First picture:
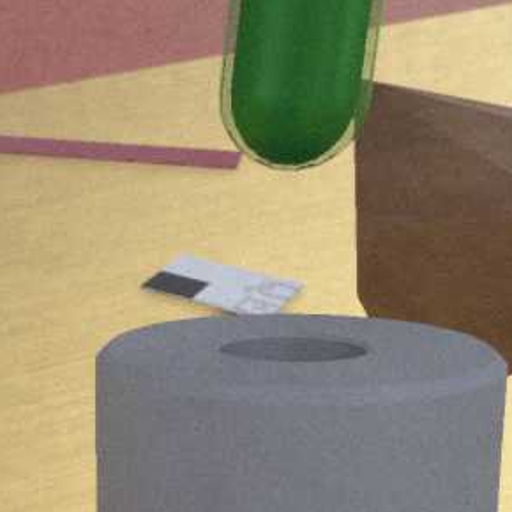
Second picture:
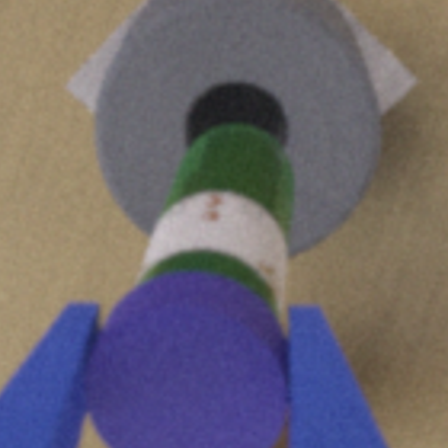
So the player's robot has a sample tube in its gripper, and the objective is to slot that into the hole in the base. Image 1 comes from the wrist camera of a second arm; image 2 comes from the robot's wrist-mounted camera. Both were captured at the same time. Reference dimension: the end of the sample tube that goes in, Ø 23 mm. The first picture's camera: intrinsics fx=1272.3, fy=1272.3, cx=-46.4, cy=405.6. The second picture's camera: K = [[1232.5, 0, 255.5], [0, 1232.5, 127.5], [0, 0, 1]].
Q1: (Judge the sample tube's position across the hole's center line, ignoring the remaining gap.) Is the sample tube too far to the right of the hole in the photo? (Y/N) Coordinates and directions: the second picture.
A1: Y
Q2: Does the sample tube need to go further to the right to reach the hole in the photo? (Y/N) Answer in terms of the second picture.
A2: N
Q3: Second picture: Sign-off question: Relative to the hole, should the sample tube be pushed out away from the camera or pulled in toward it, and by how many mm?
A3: Out away from the camera, 1.8 mm
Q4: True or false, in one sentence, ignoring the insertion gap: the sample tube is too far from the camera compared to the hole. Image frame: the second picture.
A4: False, it is not too far from the camera.
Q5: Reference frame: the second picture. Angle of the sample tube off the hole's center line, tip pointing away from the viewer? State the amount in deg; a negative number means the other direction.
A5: -4
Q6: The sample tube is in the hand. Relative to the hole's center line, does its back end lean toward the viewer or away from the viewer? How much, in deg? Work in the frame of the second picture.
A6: 4° away
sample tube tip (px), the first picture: (284, 169)
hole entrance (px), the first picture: (292, 346)
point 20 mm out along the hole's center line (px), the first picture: (296, 224)
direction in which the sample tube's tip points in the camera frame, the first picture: [-0.06, 0.97, 0.25]
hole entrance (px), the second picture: (237, 133)
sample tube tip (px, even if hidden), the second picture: (240, 163)
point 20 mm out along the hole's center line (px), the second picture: (235, 159)
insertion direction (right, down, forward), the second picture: [0.01, -0.27, 0.96]
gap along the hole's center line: 28.7 mm
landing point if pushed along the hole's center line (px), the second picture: (242, 126)
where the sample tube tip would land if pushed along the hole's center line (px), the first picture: (279, 346)
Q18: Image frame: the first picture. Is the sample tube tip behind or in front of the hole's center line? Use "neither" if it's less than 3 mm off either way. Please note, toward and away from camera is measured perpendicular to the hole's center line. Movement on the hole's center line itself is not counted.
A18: neither
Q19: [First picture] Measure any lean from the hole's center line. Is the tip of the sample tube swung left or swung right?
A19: It's swung left.
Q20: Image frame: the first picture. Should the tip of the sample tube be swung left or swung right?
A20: It should be swung right.
